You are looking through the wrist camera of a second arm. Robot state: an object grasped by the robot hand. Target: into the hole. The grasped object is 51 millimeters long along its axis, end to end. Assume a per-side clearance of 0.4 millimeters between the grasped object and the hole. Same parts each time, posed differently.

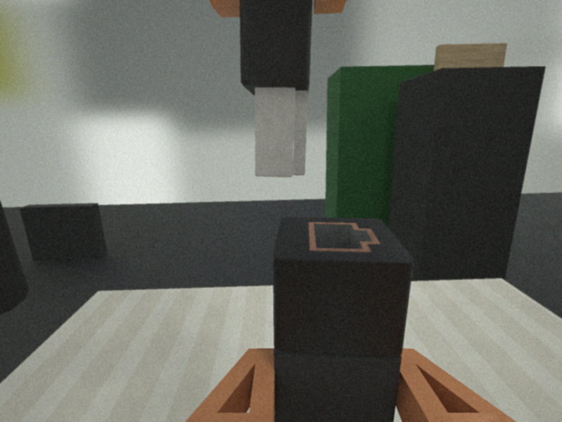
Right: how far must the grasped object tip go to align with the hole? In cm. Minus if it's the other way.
1.1
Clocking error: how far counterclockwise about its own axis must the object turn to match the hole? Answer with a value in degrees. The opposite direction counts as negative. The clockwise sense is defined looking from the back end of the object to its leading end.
0
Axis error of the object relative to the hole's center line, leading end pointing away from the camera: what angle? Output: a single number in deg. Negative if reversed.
-2
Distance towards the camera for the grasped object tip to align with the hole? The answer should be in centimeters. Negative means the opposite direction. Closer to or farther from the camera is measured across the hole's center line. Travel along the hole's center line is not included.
0.7
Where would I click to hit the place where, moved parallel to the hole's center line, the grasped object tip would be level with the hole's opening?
(276, 221)

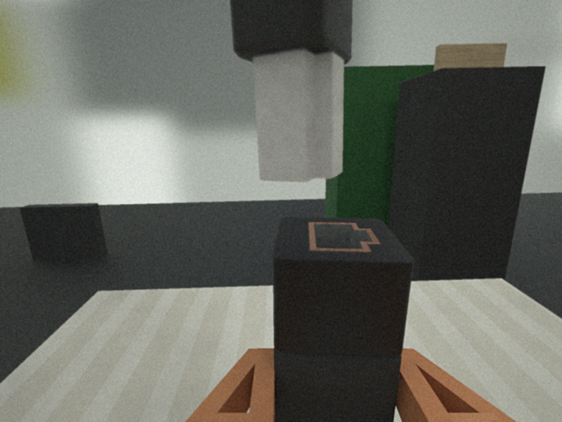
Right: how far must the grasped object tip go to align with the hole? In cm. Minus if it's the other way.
0.6
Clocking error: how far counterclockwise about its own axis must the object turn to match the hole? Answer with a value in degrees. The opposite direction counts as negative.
22
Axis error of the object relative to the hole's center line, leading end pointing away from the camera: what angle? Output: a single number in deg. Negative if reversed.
-1
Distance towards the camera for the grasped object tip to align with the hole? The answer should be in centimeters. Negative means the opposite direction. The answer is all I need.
-0.9
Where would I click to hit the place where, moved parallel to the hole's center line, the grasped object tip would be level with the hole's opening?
(298, 252)

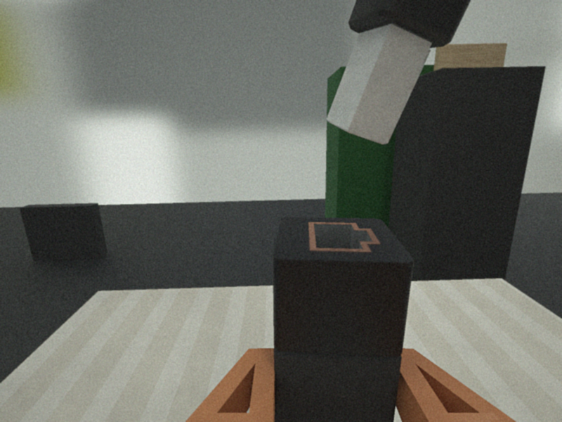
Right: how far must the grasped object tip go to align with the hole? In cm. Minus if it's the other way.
-0.2
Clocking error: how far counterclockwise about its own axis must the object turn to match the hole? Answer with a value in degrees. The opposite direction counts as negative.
-14
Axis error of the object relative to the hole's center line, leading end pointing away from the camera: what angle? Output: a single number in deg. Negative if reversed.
2
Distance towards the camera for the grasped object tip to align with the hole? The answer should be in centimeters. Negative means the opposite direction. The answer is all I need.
0.3
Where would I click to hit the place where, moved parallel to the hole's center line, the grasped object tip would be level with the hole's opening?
(346, 230)
